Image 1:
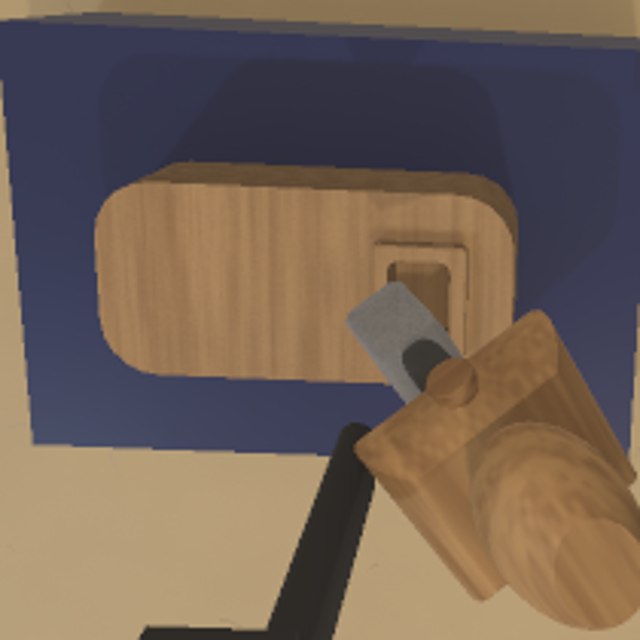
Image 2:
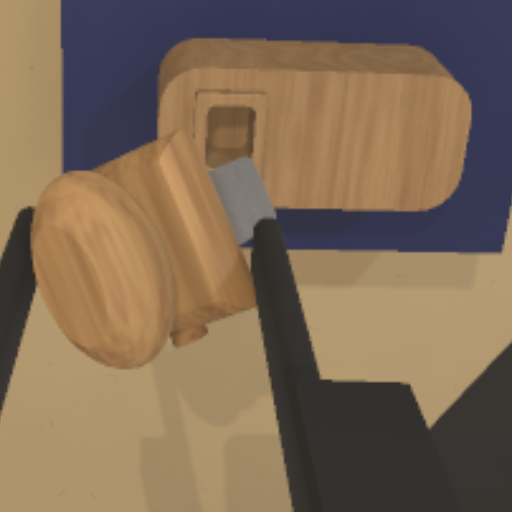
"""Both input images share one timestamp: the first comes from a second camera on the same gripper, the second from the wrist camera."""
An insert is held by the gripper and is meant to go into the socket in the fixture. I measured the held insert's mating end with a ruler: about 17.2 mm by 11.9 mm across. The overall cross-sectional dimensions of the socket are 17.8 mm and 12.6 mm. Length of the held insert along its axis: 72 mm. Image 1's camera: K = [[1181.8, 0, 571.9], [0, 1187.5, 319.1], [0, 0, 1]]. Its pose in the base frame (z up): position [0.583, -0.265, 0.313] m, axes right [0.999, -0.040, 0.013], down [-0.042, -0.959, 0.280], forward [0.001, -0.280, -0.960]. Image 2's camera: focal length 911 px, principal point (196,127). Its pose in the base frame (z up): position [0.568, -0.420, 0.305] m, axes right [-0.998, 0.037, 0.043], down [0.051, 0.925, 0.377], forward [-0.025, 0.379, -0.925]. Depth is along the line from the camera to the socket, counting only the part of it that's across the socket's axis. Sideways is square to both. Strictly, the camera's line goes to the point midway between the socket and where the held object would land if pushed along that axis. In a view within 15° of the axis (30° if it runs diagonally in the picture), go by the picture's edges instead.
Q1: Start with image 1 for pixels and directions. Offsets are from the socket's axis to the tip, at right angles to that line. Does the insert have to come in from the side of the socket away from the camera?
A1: No

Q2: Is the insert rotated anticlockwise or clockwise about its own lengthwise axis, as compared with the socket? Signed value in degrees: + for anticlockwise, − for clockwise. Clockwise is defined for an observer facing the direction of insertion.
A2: 32

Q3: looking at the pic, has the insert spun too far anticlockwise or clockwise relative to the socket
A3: anticlockwise

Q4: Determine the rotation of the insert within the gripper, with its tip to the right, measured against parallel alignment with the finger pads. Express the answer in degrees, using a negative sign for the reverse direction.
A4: -29

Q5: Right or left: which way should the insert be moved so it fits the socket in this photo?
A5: right

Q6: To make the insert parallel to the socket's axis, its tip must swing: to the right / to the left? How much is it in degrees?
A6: Right, 32°

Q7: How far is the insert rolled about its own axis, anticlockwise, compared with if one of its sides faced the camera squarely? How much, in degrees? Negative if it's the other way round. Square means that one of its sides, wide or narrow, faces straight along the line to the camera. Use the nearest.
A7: -5

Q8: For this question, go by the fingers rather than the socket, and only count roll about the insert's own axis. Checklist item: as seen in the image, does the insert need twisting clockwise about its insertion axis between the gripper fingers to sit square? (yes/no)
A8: Yes
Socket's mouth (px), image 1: (418,305)
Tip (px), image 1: (391,328)
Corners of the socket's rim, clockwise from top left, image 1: (386,260), (450,263), (449,349), (386,347)
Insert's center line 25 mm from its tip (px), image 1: (450,397)
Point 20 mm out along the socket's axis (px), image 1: (405,334)
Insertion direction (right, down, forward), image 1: [-0.01, -0.28, 0.96]
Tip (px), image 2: (244,196)
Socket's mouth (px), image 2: (229,137)
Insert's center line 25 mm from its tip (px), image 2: (197,220)
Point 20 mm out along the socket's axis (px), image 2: (236,170)
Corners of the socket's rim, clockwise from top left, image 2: (207,105), (256,106), (251,169), (204,168)
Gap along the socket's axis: 27.1 mm
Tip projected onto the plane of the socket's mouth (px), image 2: (235,149)
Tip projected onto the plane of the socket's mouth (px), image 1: (410,289)
